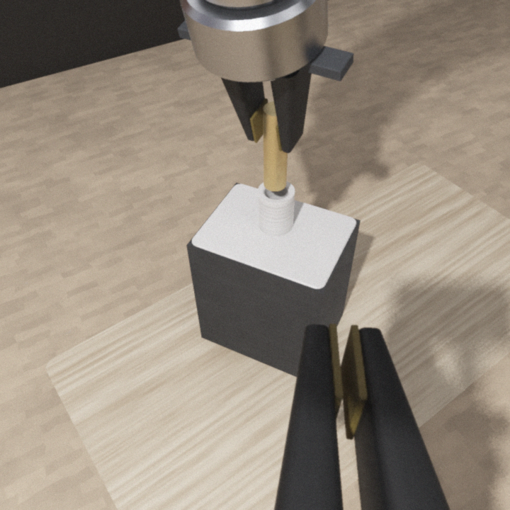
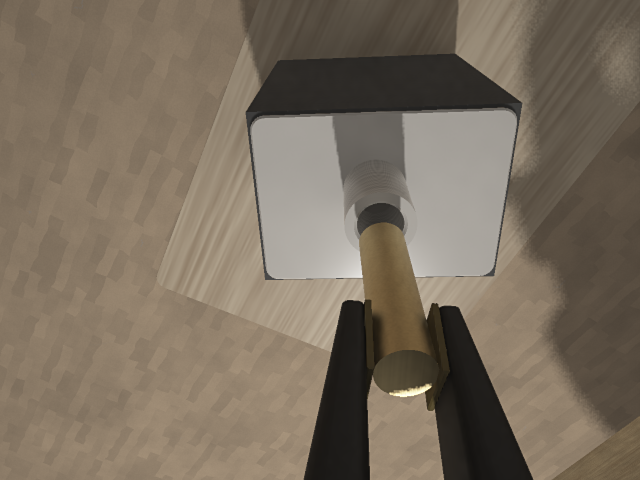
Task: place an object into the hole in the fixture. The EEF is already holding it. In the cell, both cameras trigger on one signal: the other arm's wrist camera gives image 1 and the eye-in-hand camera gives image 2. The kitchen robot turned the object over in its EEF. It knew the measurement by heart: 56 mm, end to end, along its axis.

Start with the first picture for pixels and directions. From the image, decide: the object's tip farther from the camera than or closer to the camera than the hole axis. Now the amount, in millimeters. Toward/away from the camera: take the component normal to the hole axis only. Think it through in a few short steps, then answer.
The first picture: tip at [274, 183], hole at [276, 190]
The second picture: tip at [381, 242], hole at [380, 225]
Let g be the gap along the axis, d the offset away from the first picture's camera, and s the offset to the right in the first picture
s ≈ -1.0 mm
In the first picture it looks 4.5 mm out along the axis: 0.77 g + 0.64 d = 4.5
In the second picture it looks 5.4 mm out along the axis: 0.47 g - 0.85 d - 0.22 s = 5.4
Solving: g = 7.5 mm, d = -2.0 mm
Final answer: Closer, 2.0 mm

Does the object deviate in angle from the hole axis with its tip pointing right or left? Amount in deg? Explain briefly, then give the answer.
Tip at [274, 183]
50 mm back along its center line: [276, 117]
If it were straight, that would be at [276, 115]
The difference has a component of 0.1 px right
At about 1.75 px/mm, that's 0.1 / 1.75 = 0.1 mm
Its tail end leans asin(0.1 / 50) = 0° that way
Final answer: 0°

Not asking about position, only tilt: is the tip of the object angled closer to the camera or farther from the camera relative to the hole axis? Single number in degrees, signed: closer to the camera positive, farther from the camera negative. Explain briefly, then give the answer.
Tip at [274, 183]
50 mm back along its center line: [276, 117]
If it were straight, that would be at [276, 115]
The difference has a component of 2.0 px closer to the camera
At about 0.97 px/mm, that's 2.0 / 0.97 = 2.1 mm
Its tail end leans asin(2.1 / 50) = 2° that way, so its tip points farther from the camera
Final answer: -2
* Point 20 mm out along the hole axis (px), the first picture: [276, 166]
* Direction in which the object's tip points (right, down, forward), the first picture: [0.01, 0.64, 0.76]
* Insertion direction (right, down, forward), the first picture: [0.01, 0.67, 0.74]
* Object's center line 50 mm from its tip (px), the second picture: [402, 355]
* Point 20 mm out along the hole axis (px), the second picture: [386, 257]
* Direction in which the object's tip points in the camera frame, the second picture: [0.01, -0.52, 0.85]
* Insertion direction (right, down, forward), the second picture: [0.03, -0.49, 0.87]
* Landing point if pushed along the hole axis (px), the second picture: [380, 231]
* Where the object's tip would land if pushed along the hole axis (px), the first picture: [274, 192]
